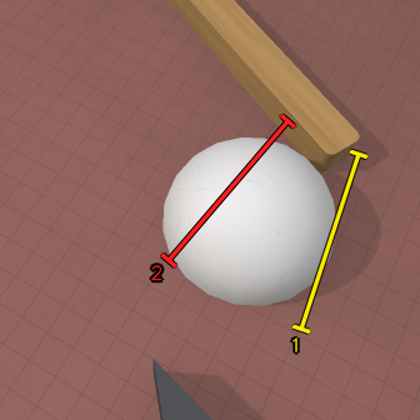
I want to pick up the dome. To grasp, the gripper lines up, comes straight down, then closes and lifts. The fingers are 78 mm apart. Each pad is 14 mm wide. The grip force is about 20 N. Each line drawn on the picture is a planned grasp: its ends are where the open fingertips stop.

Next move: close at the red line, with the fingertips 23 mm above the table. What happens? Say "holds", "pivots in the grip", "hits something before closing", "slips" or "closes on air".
slips
